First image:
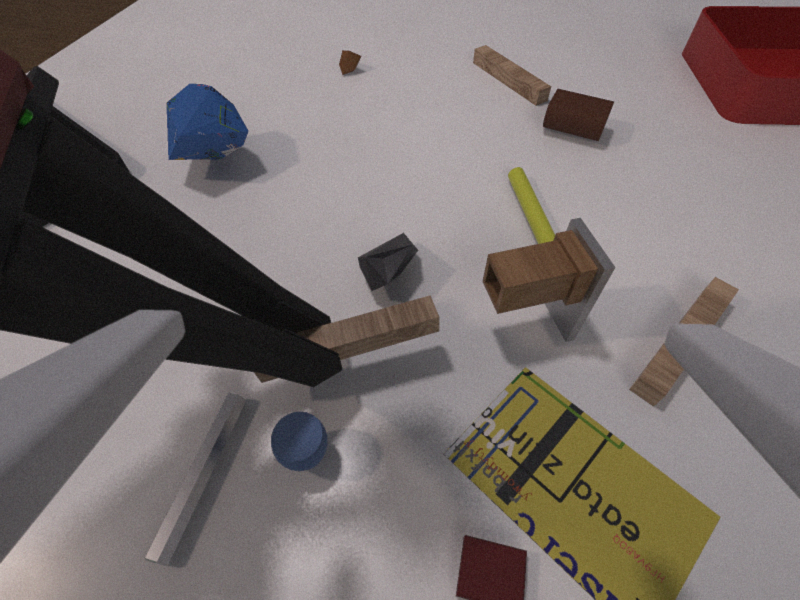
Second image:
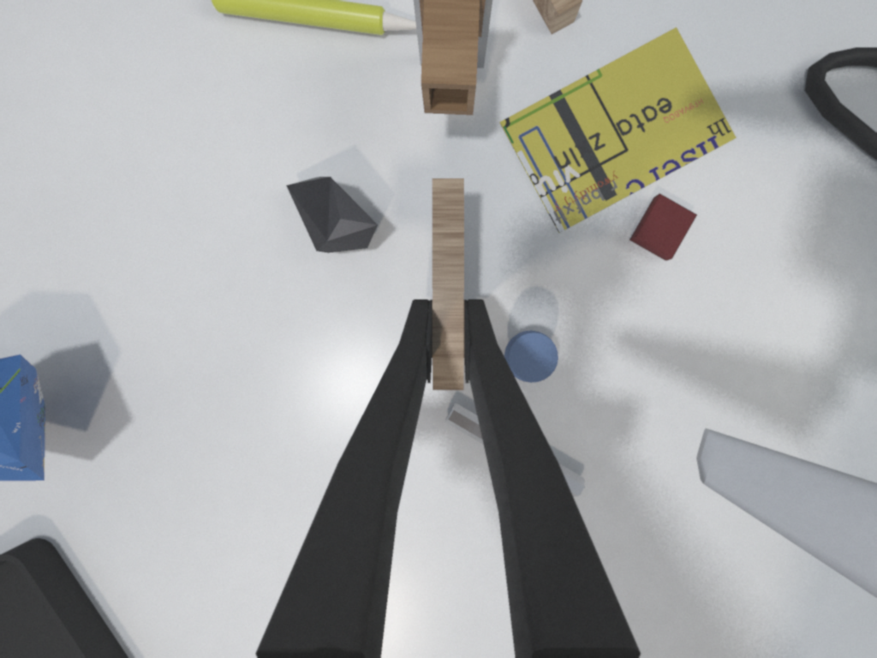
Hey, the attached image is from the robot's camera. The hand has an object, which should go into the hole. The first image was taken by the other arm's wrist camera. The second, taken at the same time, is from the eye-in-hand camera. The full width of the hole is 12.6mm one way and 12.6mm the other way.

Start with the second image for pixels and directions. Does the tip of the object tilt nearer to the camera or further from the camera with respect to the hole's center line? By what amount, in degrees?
nearer, 2.8 degrees

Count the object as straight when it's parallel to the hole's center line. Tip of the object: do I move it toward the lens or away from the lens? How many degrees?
Away from the lens, 2.8°

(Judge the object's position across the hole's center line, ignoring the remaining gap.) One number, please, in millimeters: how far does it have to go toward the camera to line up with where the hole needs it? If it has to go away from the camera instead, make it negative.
+10.5 mm

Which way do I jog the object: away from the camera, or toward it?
toward

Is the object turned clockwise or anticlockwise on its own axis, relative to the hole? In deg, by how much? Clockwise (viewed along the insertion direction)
clockwise, 0.2 degrees
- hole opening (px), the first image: [492, 284]
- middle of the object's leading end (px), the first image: [434, 313]
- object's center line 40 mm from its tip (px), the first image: [340, 340]
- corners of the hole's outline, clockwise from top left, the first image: [489, 262], [501, 286], [496, 306], [485, 282]
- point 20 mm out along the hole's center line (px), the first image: [444, 294]
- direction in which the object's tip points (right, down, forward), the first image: [0.96, -0.27, 0.11]
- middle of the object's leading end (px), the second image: [448, 183]
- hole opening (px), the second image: [448, 100]
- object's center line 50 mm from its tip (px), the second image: [448, 321]
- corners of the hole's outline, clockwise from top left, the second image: [428, 88], [468, 89], [466, 111], [430, 109]
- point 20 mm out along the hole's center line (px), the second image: [446, 159]
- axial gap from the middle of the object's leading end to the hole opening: 23.8 mm
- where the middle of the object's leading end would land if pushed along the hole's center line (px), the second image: [450, 117]
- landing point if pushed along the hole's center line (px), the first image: [489, 301]

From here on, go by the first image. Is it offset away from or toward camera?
Away

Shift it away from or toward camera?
Toward
